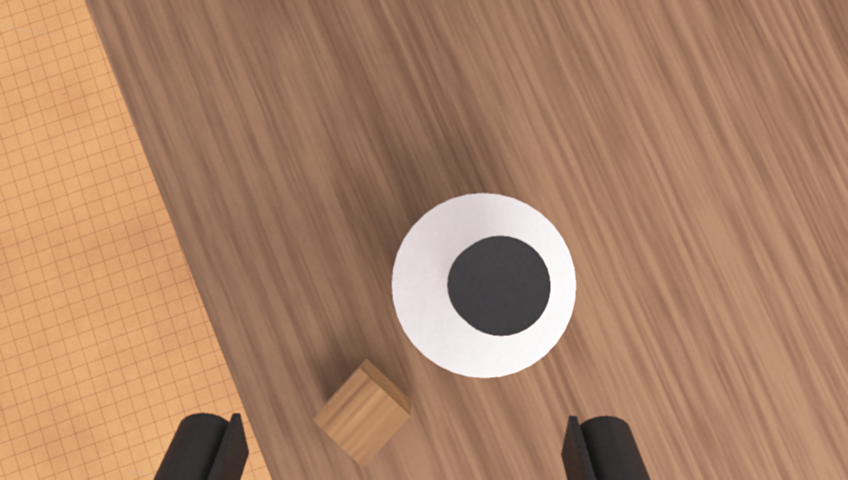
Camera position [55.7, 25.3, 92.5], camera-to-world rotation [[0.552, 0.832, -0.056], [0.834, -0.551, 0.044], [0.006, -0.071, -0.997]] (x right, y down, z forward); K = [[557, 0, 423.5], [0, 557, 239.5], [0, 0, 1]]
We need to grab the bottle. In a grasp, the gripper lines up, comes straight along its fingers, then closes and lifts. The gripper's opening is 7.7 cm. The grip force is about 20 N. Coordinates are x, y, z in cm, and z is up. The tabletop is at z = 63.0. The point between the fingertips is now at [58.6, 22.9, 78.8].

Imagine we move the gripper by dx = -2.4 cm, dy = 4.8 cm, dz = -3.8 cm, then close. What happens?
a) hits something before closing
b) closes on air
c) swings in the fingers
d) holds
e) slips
d

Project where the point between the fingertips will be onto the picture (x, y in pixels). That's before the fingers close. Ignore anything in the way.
[494, 248]

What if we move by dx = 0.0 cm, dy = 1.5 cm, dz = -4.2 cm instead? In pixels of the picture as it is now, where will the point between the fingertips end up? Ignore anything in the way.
[447, 371]

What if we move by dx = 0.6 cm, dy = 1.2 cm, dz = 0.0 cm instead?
[460, 425]
